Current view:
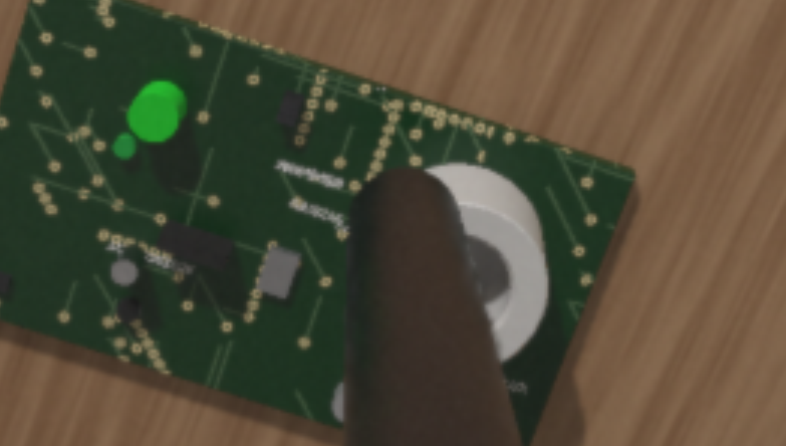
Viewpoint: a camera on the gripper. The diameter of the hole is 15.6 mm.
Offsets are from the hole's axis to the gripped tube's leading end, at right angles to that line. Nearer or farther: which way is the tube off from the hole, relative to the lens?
Nearer
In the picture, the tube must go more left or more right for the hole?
More right
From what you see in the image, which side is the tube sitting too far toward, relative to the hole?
The left
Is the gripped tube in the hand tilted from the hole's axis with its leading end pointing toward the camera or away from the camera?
away
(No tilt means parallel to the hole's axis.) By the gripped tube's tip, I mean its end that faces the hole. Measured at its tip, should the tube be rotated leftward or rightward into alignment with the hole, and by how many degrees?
Rightward, 4°
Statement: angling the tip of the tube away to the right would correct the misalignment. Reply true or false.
true
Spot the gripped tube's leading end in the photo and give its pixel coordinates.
(404, 222)
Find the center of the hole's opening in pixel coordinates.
(456, 289)
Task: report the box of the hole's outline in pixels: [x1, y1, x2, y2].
[401, 237, 511, 340]
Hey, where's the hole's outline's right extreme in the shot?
(511, 292)
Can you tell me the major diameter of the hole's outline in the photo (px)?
110
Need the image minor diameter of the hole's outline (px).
102
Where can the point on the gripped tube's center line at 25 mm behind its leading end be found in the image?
(410, 277)
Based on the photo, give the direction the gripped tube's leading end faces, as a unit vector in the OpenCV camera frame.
[-0.07, -0.12, 0.99]
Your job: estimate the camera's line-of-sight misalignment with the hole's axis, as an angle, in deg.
23
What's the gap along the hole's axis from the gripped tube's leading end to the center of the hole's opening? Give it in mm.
7.9 mm
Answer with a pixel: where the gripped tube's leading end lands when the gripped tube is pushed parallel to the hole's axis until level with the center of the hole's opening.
(406, 202)
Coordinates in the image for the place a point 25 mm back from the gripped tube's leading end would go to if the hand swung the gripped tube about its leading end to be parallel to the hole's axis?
(395, 297)
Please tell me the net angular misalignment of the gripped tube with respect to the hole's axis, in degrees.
7
